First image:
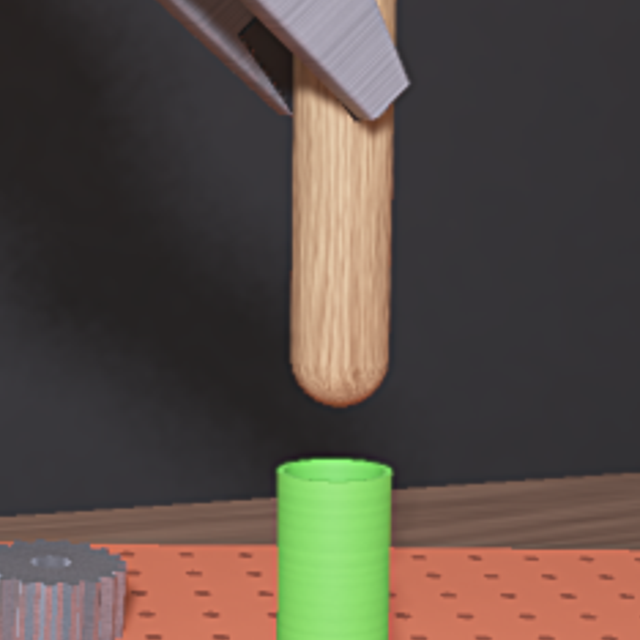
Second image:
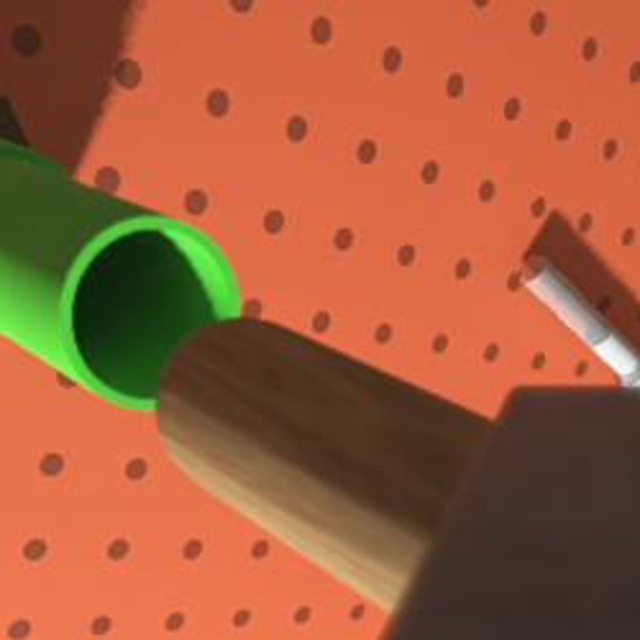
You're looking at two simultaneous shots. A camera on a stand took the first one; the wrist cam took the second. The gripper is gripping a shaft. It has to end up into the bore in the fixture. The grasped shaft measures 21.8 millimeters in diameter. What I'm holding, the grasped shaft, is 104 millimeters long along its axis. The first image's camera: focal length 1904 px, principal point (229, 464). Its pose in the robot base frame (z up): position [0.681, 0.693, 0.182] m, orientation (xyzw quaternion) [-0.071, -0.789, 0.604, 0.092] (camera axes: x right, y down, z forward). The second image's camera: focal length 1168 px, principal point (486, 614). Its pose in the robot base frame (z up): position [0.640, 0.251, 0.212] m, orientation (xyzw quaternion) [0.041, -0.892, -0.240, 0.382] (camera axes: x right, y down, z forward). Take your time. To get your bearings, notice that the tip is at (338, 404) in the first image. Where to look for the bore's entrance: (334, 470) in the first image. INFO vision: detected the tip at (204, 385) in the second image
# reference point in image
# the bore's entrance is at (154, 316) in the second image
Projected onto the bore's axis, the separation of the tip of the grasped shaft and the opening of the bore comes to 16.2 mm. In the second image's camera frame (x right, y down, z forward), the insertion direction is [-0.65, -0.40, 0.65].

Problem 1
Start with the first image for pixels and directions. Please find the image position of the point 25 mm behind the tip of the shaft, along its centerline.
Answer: (340, 293)
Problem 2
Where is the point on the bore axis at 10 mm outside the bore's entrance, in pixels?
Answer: (335, 427)
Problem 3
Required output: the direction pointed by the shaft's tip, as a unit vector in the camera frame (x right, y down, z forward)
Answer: [0.00, 0.98, 0.20]
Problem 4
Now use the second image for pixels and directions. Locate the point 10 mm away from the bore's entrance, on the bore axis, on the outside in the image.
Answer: (190, 334)
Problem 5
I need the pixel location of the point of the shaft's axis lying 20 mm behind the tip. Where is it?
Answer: (289, 432)
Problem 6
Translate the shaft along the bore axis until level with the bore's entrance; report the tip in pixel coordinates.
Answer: (145, 352)
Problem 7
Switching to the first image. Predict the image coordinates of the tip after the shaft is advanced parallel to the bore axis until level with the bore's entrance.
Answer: (337, 474)
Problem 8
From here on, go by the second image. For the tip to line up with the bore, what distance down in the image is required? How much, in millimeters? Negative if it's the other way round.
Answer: -4.8
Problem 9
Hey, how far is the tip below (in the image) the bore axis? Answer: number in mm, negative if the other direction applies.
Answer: 4.8
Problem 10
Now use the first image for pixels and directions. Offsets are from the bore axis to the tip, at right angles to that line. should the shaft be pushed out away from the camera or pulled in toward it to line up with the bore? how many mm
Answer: pushed out away from the camera, 4.9 mm
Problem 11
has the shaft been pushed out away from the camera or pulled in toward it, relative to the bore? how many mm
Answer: pulled in toward the camera, 4.9 mm
